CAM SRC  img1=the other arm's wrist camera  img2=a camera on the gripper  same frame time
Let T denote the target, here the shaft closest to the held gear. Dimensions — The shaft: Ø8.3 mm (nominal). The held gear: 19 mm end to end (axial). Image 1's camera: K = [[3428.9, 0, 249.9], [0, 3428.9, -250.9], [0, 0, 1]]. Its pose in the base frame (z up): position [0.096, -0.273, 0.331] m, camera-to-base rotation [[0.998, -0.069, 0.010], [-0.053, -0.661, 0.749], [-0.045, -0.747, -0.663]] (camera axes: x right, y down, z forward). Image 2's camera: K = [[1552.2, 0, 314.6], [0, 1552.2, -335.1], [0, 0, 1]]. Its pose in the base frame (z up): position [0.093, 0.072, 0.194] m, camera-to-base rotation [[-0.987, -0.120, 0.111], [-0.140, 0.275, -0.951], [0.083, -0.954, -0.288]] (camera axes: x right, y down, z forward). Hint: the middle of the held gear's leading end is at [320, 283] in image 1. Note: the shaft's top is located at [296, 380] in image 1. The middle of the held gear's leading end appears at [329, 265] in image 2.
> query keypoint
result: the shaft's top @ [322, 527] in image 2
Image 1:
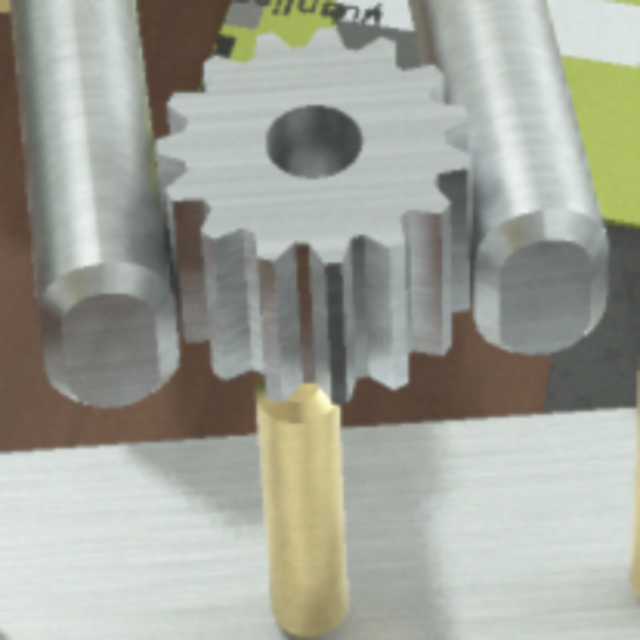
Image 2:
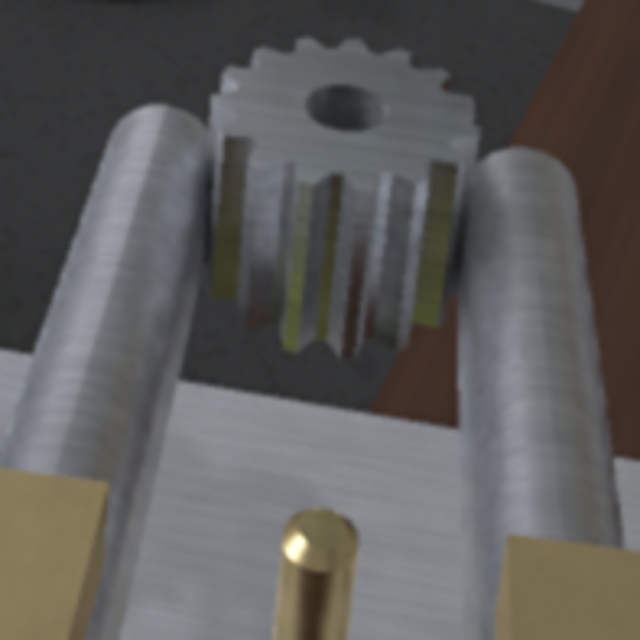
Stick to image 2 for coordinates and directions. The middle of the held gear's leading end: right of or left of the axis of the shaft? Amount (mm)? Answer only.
2.1 mm left
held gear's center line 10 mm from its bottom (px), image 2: [338, 185]
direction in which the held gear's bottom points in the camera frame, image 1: [0.05, 0.75, 0.66]
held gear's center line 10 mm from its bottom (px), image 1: [317, 211]
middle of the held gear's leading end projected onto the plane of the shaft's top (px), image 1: [329, 453]
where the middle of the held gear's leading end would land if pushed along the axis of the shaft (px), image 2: [310, 457]
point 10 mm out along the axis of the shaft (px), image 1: [292, 315]
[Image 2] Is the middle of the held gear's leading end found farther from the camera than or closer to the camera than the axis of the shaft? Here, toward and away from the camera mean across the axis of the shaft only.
farther
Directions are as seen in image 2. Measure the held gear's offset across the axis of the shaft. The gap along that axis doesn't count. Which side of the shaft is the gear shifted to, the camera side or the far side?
The far side, 9.3 mm.
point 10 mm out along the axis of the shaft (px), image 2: [330, 451]
